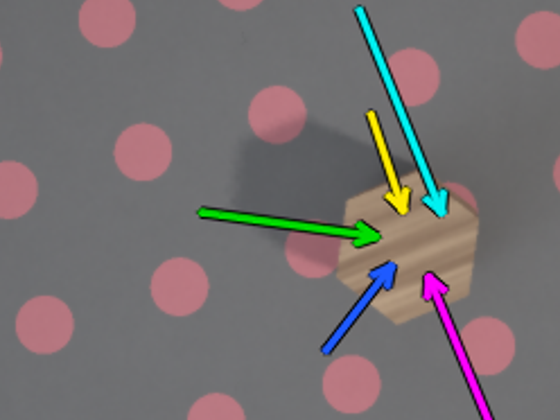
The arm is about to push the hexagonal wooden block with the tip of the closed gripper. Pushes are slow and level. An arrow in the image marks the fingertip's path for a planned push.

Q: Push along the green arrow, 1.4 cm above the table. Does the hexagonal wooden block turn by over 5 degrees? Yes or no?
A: No
